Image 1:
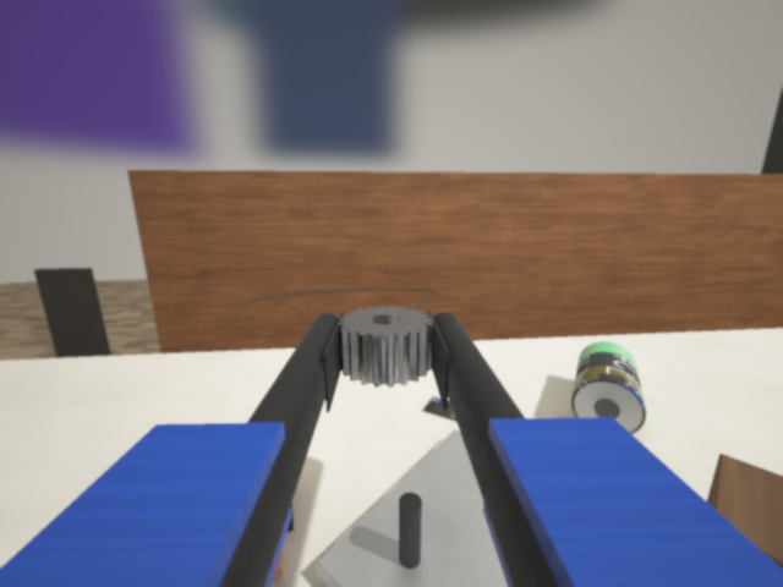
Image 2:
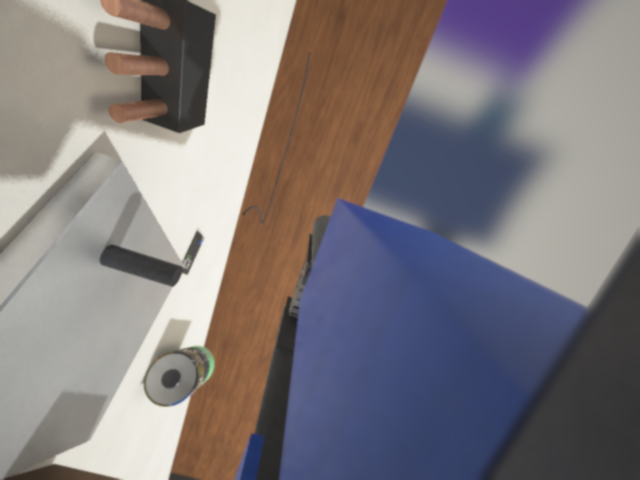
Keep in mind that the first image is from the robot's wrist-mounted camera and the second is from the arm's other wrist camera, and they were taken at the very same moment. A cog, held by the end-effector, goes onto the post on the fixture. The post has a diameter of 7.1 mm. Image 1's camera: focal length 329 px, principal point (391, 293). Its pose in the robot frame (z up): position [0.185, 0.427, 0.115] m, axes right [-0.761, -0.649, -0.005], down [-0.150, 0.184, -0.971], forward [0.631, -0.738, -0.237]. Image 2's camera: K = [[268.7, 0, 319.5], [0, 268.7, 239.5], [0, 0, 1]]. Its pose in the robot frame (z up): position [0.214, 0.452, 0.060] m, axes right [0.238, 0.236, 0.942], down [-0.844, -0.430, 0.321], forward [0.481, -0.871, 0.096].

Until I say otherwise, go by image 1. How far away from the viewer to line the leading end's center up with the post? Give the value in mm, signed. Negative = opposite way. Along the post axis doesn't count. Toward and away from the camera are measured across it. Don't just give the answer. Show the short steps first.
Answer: Image 1: leading end at (386, 363), post at (410, 501)
Image 2: leading end at (300, 277), post at (177, 276)
Let g be the gap along the axis, d the offset away from image 1's camera, and s the offset to the right in image 1
s ≈ -7.6 mm
In image 1 it looks 37.1 mm out along the axis: 0.69 g + 0.72 d + 0.03 s = 37.1
In image 2 it looks 39.9 mm out along the axis: 0.95 g + 0.28 d + 0.14 s = 39.9
Solving: g = 38.8 mm, d = 14.7 mm
Final answer: -14.7

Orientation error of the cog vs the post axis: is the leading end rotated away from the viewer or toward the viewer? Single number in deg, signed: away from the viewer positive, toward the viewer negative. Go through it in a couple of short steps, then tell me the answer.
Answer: If it were straight, the cog would be seen about 64° from end-on
It's seen about 64° from end-on
Its tail end leans 64 - 64 = 0°
Final answer: 0

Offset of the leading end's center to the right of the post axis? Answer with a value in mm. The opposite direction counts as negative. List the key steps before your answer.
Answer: Leading end at (386, 363), post at (410, 501)
Gap along the axis ≈ 39.0 mm
Pushed straight on, it lands at (387, 466)
Its miss has a component of 23.2 px to the left
Scale that way ≈ 3.05 px/mm
Offset = 23.2 / 3.05 = 7.6 mm
Final answer: -7.6

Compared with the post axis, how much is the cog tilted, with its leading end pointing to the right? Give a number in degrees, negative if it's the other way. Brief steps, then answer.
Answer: Leading end at (386, 363)
10 mm back along its center line: (385, 334)
If it were straight, that would be at (385, 334)
The difference has a component of 0.1 px to the left
At about 3.19 px/mm, that's 0.1 / 3.19 = 0.0 mm
Its tail end leans asin(0.0 / 10) = 0° that way
Final answer: 0
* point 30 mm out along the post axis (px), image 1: (411, 415)
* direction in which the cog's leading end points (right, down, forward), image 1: [0.01, 0.97, 0.25]
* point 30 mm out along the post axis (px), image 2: (266, 303)
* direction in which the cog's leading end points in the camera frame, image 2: [-0.94, -0.32, -0.09]
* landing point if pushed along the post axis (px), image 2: (200, 245)
